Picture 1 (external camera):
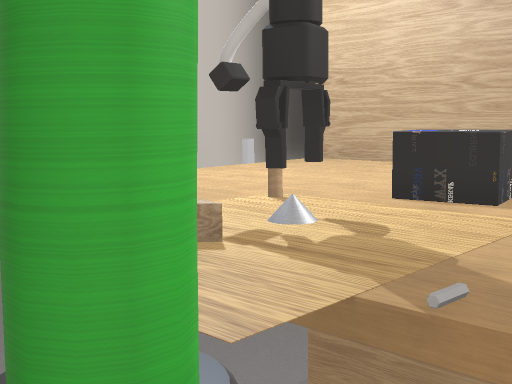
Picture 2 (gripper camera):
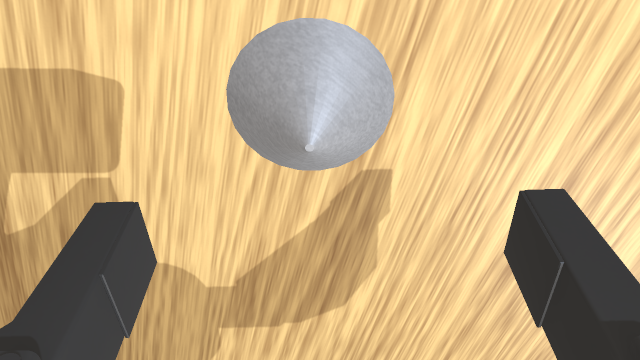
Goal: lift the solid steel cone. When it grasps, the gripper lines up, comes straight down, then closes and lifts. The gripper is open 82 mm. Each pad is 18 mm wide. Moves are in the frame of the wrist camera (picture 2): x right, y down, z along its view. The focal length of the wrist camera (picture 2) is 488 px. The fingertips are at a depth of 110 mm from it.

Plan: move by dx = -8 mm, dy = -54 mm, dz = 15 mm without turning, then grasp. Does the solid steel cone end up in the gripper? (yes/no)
no

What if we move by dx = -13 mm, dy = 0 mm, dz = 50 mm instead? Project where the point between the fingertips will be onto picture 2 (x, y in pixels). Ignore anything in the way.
(286, 213)

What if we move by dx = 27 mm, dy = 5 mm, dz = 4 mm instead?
(442, 248)

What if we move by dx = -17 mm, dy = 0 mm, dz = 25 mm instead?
(267, 219)

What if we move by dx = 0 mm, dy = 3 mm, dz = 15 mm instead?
(327, 232)

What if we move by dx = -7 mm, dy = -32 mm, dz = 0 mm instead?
(297, 87)

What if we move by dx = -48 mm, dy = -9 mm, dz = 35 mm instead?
(165, 187)
